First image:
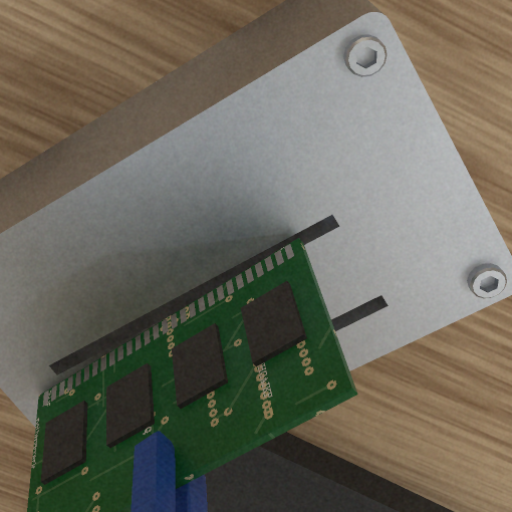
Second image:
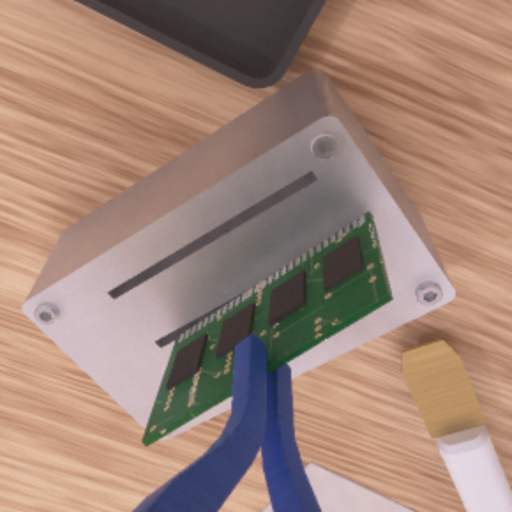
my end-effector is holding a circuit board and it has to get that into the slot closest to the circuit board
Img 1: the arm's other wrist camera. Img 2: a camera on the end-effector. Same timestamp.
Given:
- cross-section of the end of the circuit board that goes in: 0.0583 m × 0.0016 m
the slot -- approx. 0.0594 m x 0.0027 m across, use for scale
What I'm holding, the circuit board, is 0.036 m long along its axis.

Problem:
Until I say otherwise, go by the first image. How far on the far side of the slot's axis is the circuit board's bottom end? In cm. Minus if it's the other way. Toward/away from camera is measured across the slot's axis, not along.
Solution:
0.4

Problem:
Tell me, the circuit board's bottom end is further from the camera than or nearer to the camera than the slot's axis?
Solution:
Further

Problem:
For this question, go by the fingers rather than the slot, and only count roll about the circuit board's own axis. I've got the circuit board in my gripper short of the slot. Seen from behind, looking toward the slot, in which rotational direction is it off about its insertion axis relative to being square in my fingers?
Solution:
Clockwise

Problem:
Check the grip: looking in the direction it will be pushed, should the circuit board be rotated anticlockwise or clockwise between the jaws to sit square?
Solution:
It should be rotated anticlockwise between the jaws.

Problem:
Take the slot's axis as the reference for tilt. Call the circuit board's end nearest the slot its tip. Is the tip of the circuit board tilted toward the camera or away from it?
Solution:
toward

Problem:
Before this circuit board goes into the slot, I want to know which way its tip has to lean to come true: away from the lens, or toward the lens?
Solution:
Away from the lens

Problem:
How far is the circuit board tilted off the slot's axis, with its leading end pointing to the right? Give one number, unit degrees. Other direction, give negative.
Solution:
-4

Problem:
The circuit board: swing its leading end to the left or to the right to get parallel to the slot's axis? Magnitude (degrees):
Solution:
Right, 4 degrees

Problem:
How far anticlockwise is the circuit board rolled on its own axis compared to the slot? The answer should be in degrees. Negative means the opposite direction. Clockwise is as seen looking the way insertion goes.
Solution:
4

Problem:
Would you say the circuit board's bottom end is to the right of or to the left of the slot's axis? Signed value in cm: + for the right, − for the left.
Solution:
-0.4
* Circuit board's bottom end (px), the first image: (163, 323)
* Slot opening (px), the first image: (186, 299)
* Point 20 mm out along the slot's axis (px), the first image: (188, 367)
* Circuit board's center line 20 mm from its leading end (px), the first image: (170, 404)
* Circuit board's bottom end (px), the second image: (269, 279)
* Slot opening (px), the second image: (252, 293)
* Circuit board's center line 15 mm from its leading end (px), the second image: (265, 314)
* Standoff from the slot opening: 0.1 cm
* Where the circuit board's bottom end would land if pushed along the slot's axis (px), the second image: (269, 277)
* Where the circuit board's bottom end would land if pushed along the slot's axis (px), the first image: (163, 320)

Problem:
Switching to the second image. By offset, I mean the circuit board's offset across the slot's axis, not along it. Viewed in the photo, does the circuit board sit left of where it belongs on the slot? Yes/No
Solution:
No
